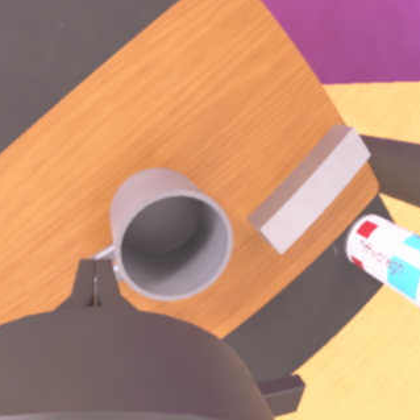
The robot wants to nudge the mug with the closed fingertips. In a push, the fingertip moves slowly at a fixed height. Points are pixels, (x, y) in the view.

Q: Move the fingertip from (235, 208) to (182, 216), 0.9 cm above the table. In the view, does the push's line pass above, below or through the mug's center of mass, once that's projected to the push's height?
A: Through it

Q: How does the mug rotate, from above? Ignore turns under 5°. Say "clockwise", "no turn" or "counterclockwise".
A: no turn
